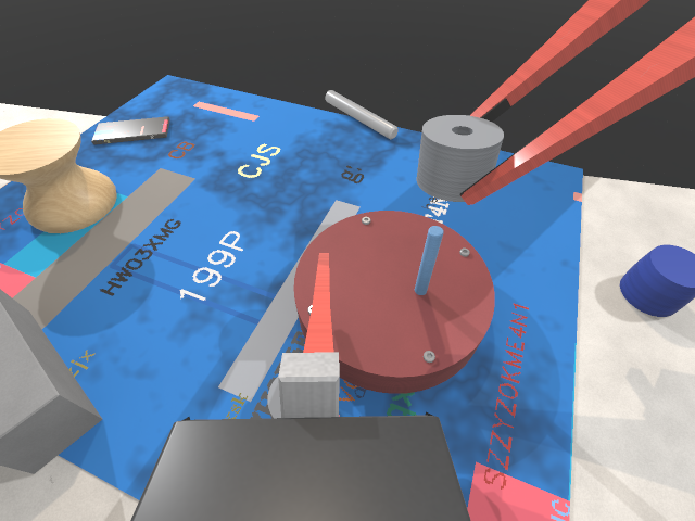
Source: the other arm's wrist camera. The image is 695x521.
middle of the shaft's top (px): (436, 230)
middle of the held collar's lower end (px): (452, 182)
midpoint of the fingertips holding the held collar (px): (448, 177)
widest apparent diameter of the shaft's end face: 14 px
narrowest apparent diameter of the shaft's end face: 10 px
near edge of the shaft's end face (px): (435, 235)
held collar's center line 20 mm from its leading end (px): (462, 132)
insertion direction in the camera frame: [0.00, 0.62, 0.78]
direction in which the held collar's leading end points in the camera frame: [0.01, 0.74, 0.68]
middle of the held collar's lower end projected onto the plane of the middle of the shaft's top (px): (439, 231)
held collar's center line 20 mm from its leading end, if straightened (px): (464, 137)

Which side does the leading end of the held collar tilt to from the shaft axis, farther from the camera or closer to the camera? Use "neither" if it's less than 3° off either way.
closer

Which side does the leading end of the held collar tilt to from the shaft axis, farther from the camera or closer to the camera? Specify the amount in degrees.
closer, 8°

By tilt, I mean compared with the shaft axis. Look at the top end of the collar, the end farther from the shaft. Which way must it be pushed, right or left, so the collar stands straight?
Right

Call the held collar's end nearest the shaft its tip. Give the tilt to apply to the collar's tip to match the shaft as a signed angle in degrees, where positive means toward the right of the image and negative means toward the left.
-4°
